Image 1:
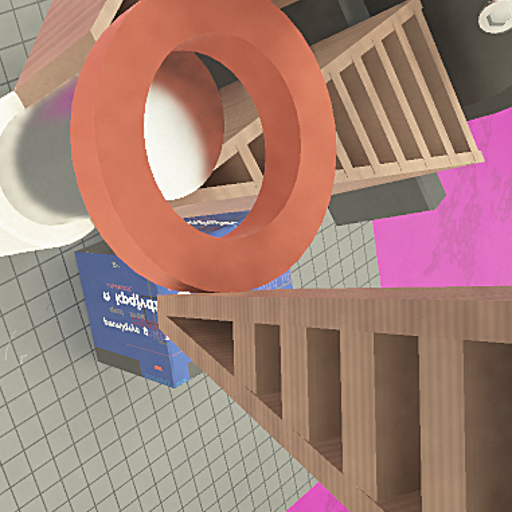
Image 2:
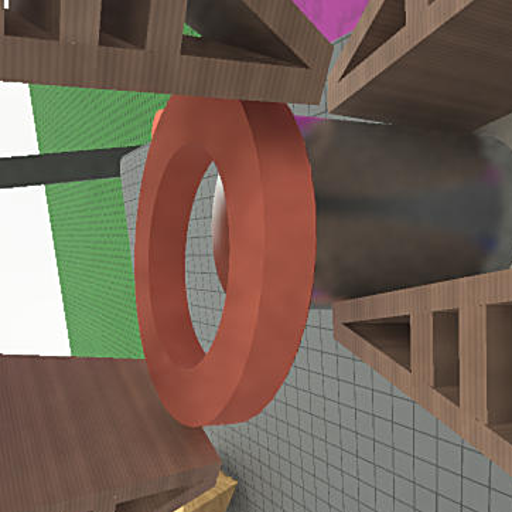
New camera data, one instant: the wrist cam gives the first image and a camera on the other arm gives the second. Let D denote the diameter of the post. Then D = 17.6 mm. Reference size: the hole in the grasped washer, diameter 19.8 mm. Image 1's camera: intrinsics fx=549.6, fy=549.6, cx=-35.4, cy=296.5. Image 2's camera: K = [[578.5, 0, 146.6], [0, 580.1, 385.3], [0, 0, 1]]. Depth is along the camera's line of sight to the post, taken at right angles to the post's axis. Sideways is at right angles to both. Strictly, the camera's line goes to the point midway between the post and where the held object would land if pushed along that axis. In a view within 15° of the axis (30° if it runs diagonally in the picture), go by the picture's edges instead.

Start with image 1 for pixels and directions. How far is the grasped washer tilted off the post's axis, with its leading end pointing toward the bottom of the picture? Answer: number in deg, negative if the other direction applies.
0
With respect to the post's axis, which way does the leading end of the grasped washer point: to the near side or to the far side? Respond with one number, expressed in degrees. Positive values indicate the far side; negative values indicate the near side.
0
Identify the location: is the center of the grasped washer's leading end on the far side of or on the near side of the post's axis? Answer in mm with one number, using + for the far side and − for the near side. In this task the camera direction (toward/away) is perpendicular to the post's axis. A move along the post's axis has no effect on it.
0.6
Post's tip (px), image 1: (161, 117)
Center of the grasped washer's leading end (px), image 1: (195, 147)
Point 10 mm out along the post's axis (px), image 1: (238, 84)
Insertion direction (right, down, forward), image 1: [-0.36, -0.01, 0.93]
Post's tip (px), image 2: (250, 215)
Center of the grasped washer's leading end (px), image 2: (224, 260)
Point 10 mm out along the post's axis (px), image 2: (148, 211)
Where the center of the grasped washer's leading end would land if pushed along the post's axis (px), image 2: (249, 261)
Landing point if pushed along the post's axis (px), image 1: (176, 153)
